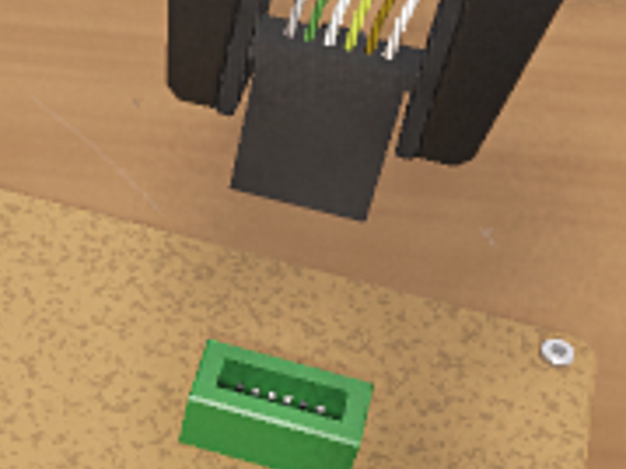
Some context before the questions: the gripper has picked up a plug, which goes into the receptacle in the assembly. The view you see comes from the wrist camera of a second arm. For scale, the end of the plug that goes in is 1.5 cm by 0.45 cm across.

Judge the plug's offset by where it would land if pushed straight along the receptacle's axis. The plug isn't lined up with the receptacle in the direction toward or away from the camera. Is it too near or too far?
Too far
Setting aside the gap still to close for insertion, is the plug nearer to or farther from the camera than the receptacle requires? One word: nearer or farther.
farther
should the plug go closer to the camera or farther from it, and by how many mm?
closer to the camera, 2.8 mm
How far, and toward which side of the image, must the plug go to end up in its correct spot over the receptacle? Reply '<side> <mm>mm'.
right 3.9mm
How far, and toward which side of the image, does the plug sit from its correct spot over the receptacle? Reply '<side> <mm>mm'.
left 3.9mm
